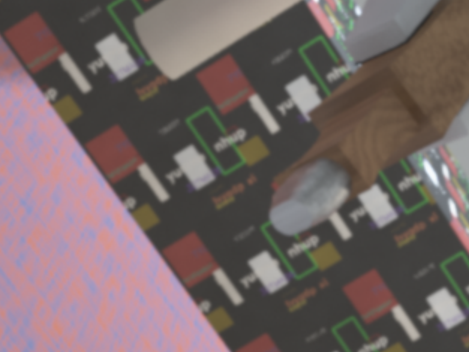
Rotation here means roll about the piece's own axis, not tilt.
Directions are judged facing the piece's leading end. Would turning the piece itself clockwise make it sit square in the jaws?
Yes
